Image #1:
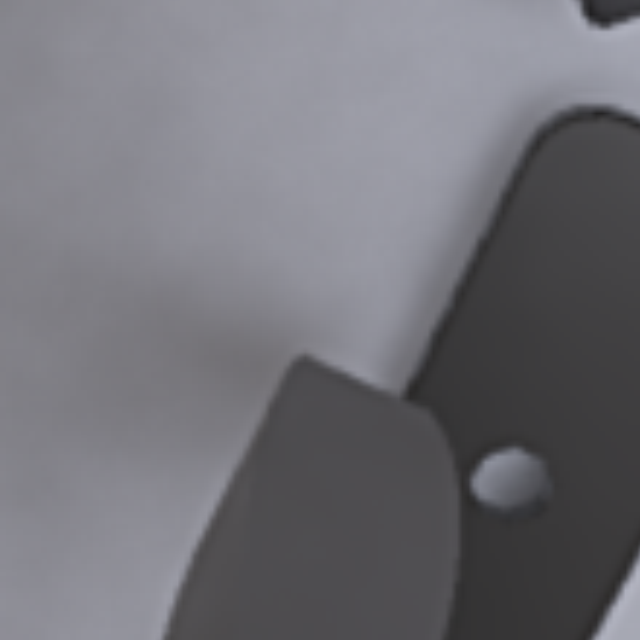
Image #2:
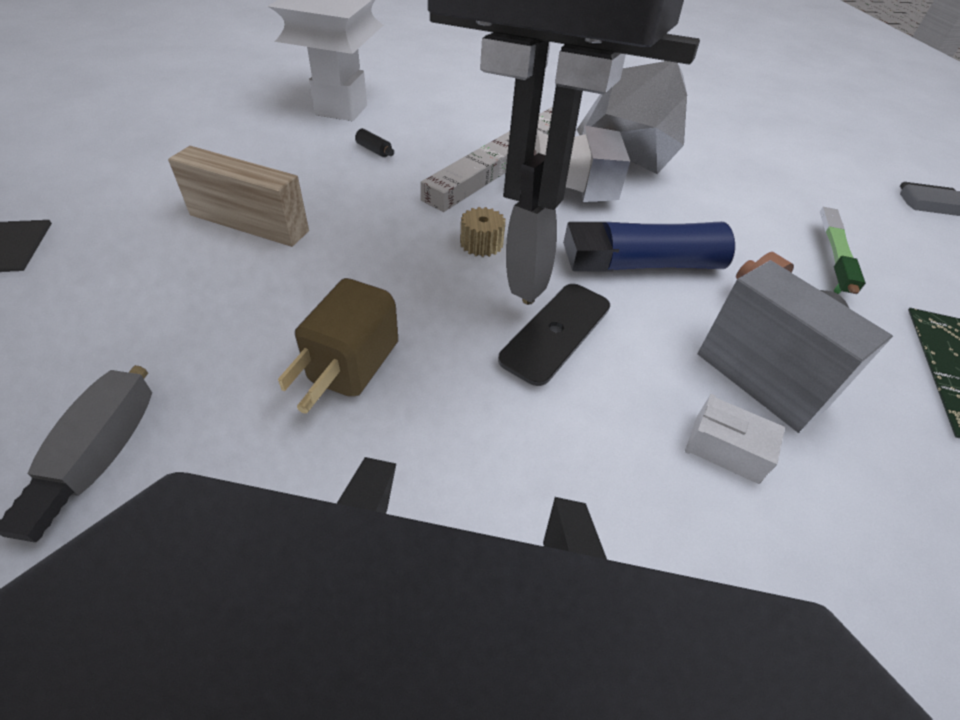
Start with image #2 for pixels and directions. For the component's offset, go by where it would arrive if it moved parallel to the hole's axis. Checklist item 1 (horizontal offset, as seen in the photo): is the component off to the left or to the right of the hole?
Left
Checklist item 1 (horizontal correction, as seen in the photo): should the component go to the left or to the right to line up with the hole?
Right
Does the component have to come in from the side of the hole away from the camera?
Yes
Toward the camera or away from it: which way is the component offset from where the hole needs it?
Away
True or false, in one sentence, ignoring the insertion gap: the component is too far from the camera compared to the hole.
True, it is too far from the camera.
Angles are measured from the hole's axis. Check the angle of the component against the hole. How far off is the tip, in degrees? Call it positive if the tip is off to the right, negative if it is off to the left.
+5°
